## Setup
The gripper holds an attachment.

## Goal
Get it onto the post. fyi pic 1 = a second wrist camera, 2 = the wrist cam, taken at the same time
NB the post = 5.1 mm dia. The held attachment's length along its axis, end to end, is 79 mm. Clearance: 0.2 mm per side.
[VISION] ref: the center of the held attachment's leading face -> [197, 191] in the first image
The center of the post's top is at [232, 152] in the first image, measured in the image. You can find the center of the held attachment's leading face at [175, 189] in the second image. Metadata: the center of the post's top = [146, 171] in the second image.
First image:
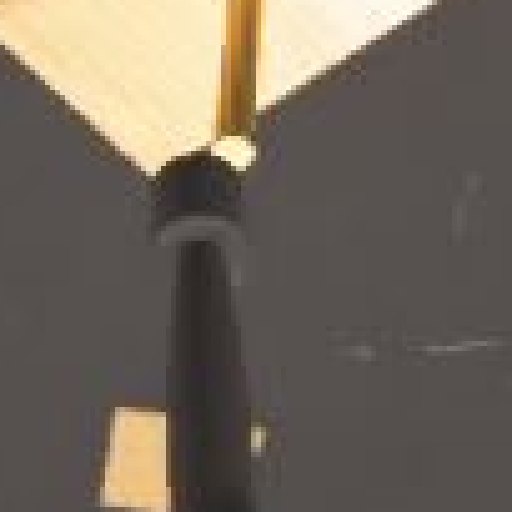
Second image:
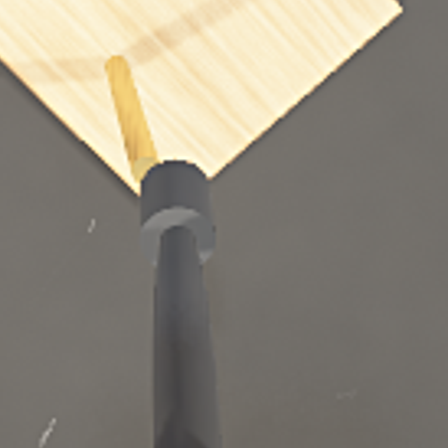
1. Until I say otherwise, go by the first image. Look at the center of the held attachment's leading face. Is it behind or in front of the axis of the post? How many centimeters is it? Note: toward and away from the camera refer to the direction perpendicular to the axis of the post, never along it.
in front, 0.01 cm
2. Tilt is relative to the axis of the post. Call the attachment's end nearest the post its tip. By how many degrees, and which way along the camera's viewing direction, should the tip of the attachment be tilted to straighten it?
11° toward the camera
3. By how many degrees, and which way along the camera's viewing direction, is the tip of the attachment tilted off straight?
11° away from the camera
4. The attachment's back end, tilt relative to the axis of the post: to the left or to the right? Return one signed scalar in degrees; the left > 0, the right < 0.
-5
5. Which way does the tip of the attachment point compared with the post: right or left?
Left
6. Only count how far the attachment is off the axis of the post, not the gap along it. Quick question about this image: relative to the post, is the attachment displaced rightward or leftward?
It's displaced leftward.
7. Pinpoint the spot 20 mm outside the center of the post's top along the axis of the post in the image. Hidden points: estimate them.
[222, 266]
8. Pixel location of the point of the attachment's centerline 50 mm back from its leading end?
[211, 472]
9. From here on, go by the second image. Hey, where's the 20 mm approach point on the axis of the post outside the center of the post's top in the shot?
[160, 218]
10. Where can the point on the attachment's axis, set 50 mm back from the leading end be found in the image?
[185, 404]
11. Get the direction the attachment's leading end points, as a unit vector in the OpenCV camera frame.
[0.00, -0.56, 0.83]
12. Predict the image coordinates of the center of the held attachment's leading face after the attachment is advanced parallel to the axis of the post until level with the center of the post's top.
[169, 172]
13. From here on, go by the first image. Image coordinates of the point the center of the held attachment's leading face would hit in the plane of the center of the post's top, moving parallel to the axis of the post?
[201, 149]
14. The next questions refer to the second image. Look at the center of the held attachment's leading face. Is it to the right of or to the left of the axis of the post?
right
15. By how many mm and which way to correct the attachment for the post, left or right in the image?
3.5 mm left
